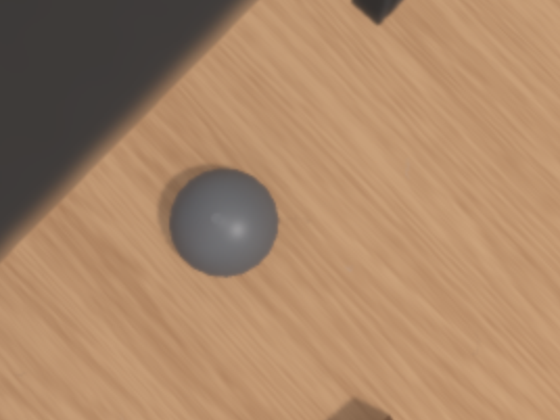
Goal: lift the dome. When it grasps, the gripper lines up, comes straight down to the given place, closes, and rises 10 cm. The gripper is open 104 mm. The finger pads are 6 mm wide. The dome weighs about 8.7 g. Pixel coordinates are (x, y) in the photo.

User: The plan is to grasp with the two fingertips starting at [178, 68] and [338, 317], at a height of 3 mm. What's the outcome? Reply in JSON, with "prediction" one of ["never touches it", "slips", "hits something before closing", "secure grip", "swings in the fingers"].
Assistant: {"prediction": "slips"}
